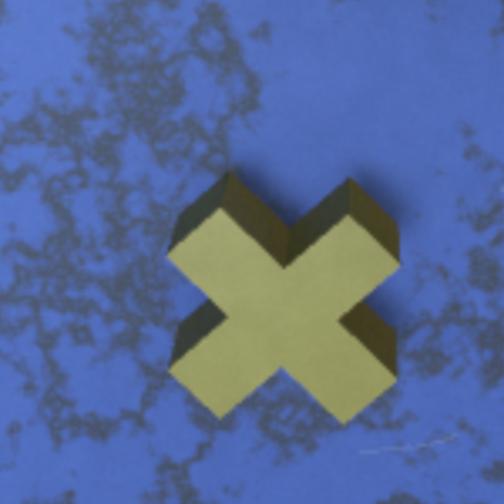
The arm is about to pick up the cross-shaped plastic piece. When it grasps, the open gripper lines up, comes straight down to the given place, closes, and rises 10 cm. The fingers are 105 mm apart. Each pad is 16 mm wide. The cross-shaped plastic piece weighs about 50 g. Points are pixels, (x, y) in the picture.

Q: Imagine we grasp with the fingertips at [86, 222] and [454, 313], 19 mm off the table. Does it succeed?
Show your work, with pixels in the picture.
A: Way in: clear.
The fingers overlap it by 4 mm from their tips.
Width at the pads: 59 mm
Once gripped, the pads press on it about 15° from head-on.
Weight: about 50 g
Center of mass: [285, 295], 13 mm horizontally from the middle of where it's gripped
The pads can hold that.
Answer: Yes
